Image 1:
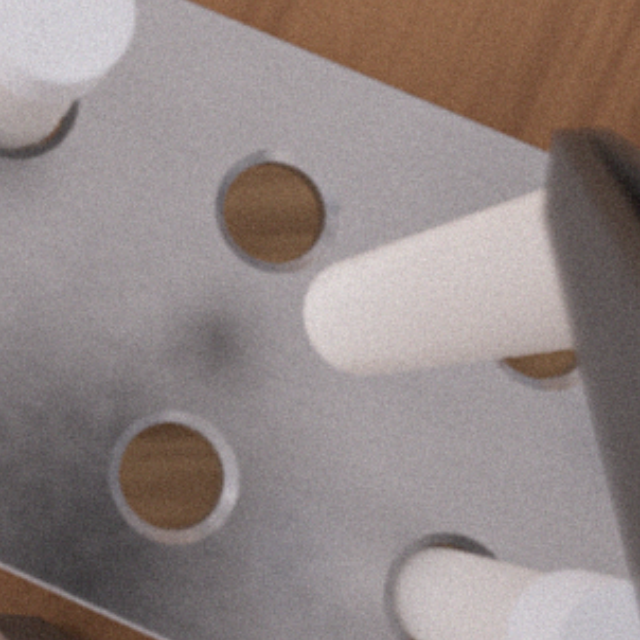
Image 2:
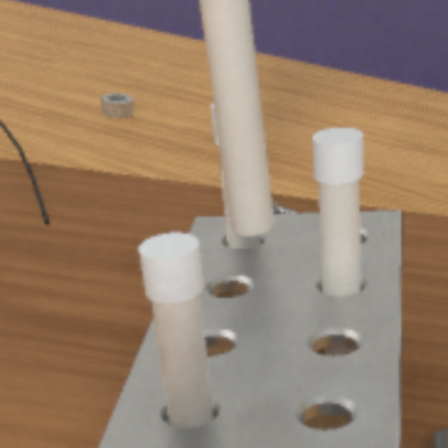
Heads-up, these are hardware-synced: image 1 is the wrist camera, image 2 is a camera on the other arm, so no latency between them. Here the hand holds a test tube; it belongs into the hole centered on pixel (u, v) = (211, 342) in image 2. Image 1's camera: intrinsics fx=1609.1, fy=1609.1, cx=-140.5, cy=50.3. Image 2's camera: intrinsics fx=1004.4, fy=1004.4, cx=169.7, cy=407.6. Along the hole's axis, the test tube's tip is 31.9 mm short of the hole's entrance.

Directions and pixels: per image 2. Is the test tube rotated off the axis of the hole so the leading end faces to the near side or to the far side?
near side
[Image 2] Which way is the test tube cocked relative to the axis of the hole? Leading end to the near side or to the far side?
near side
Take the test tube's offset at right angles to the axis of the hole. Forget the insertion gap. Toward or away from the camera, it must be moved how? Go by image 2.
Toward the camera
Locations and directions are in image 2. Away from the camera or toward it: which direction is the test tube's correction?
Toward the camera.
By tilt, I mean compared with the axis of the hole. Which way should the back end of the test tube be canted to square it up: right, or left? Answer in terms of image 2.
It should be canted right.
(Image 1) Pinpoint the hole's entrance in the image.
[277, 210]
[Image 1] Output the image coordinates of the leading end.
[357, 317]
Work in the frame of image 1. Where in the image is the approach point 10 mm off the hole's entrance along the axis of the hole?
[299, 201]
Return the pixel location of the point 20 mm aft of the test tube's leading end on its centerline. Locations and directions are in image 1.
[434, 298]
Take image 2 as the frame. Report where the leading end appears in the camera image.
[253, 228]
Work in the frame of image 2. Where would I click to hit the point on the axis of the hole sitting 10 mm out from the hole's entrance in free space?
[208, 311]
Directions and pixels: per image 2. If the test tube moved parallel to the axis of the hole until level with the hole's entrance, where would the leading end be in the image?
[261, 333]
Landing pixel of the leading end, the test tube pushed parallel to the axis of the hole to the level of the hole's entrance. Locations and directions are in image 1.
[277, 330]
